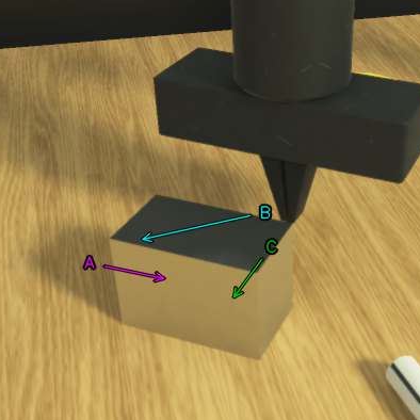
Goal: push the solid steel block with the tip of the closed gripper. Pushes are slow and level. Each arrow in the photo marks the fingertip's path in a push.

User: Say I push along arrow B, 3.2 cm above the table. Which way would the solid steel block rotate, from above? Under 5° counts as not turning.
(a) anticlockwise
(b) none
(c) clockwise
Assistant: a
